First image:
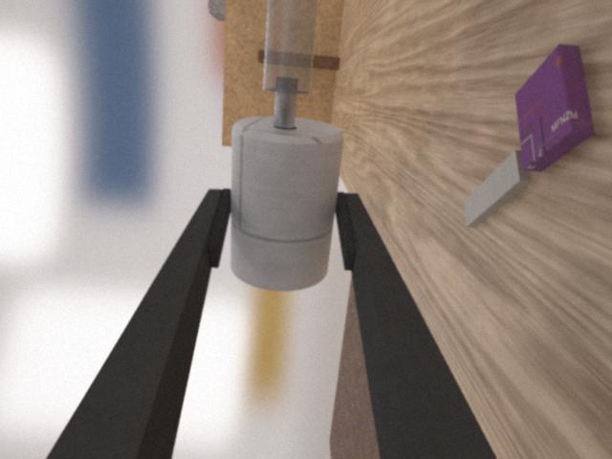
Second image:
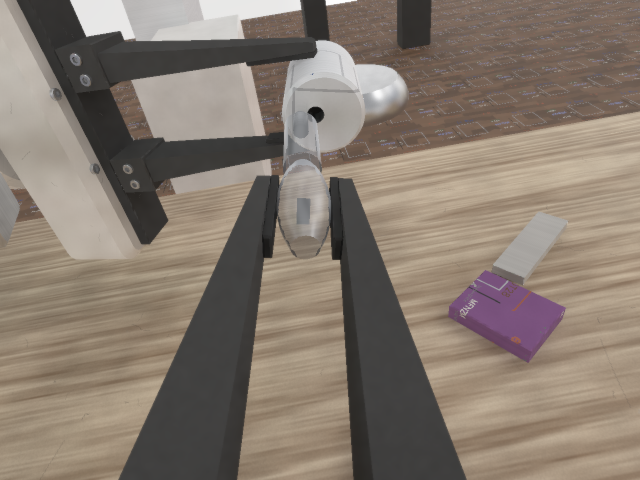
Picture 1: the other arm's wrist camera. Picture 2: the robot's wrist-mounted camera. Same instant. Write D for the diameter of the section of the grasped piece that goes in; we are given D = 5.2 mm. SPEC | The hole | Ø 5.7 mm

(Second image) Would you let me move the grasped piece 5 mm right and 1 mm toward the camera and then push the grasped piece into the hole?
Not yet. Tilt the grasped piece's back end 2° left, pivoting on its tip. Then make that move, and push it straight in.
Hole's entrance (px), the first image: (285, 127)
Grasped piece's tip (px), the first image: (283, 126)
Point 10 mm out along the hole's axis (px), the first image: (288, 86)
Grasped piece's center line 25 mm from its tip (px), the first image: (292, 12)
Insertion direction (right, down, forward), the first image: [-0.08, 0.91, 0.41]
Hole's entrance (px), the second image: (315, 114)
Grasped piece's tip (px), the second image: (300, 117)
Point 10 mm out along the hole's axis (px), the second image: (315, 126)
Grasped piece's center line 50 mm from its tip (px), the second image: (303, 193)
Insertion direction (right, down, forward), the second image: [-0.01, -0.62, 0.78]
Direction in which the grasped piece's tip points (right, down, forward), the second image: [-0.04, -0.62, 0.78]
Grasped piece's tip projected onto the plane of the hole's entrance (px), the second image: (300, 116)
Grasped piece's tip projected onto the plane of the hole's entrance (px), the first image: (283, 131)
